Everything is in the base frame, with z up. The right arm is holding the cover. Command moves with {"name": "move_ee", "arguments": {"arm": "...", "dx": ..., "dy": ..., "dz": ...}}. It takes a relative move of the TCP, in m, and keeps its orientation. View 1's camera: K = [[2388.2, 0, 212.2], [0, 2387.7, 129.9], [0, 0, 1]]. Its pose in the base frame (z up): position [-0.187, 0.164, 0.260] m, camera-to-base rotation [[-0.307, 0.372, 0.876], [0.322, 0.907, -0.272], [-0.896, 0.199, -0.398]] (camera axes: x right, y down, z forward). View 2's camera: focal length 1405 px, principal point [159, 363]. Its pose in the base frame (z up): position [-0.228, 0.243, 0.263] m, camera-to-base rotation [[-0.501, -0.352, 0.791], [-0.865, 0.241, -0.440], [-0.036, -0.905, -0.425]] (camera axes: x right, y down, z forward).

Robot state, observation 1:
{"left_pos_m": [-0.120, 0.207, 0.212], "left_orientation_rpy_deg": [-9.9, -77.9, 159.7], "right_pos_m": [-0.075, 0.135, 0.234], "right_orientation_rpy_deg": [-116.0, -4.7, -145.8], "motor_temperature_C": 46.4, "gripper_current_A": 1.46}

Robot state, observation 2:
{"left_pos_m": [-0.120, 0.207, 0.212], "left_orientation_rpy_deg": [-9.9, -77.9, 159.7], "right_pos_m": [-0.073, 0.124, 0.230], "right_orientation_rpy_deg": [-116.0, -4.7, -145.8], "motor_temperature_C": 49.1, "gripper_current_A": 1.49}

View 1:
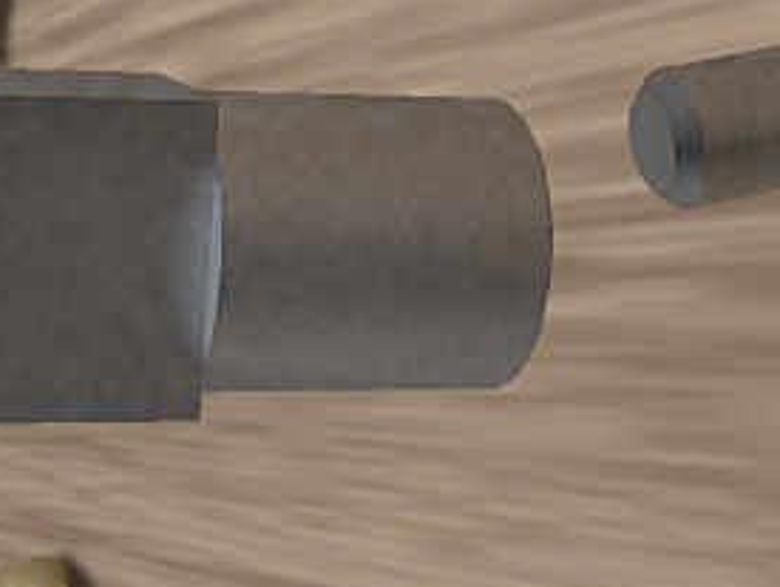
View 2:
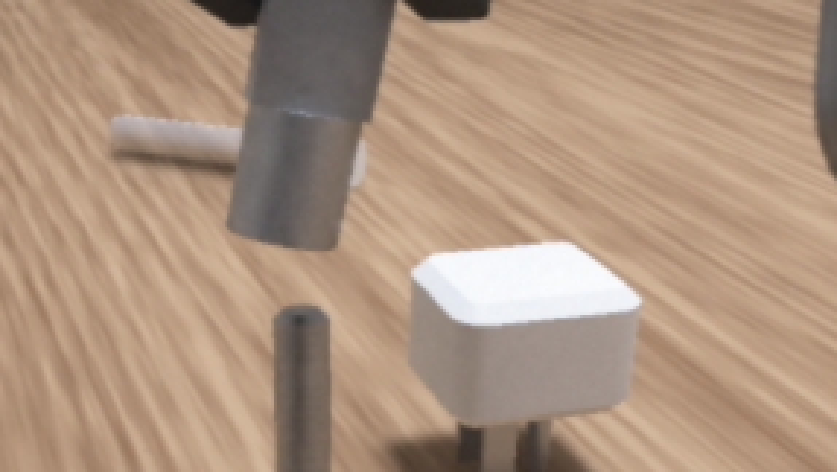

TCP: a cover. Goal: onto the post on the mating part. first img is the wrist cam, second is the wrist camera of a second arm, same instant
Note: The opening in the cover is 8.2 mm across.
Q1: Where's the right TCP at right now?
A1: [-0.073, 0.124, 0.230]

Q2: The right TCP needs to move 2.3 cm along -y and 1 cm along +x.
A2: {"name": "move_ee", "arguments": {"arm": "right", "dx": 0.010, "dy": -0.023, "dz": 0.000}}

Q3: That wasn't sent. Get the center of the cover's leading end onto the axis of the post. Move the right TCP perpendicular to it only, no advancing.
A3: {"name": "move_ee", "arguments": {"arm": "right", "dx": 0.001, "dy": -0.004, "dz": 0.000}}
